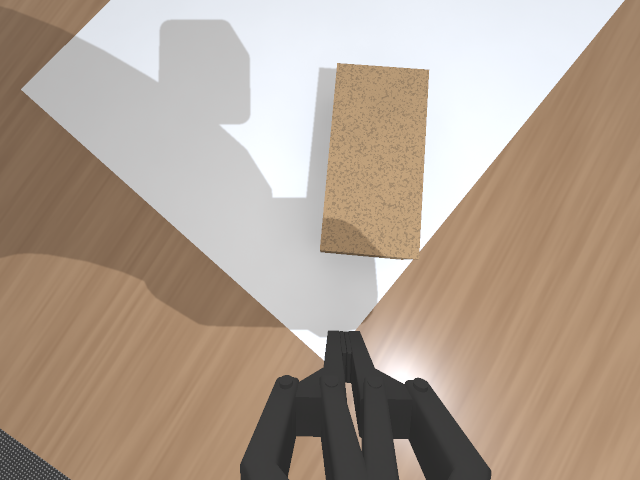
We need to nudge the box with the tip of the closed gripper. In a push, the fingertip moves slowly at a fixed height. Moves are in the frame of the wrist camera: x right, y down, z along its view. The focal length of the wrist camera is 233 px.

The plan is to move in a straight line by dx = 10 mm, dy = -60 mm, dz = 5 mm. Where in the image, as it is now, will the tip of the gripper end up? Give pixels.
(362, 222)

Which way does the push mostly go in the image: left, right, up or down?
up

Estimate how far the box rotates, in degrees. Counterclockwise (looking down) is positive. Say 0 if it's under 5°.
0

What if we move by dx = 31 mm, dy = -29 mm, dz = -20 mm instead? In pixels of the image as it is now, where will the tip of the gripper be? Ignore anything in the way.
(426, 295)

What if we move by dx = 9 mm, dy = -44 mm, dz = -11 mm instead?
(366, 257)
